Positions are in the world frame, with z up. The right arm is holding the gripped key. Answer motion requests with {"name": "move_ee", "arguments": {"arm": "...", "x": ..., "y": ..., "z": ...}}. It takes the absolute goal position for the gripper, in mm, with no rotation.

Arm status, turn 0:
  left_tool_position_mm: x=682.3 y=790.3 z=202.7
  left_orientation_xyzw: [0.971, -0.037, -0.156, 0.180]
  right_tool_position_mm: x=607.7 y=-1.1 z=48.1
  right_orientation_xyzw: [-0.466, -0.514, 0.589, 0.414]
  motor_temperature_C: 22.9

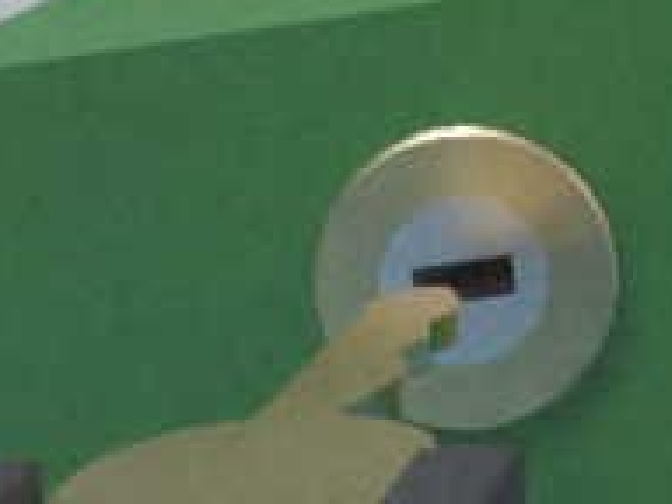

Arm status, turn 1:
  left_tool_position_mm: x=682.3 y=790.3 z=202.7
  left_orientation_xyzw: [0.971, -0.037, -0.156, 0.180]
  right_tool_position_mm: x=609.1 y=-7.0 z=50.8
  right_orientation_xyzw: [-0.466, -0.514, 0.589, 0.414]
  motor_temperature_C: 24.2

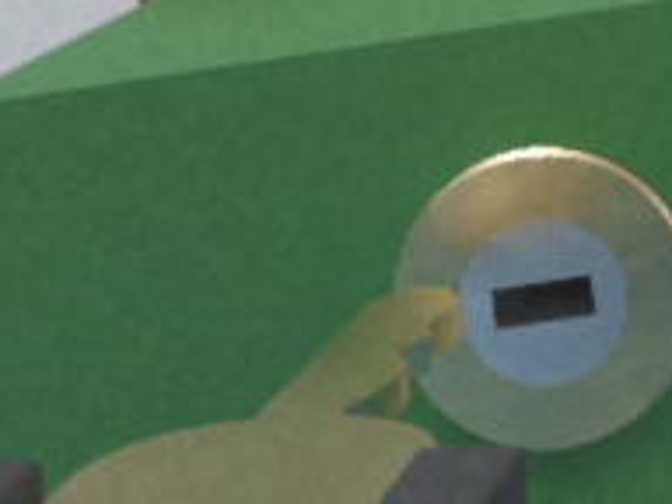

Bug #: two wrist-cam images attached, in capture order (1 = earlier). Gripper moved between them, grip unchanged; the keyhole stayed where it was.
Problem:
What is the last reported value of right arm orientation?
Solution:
[-0.466, -0.514, 0.589, 0.414]
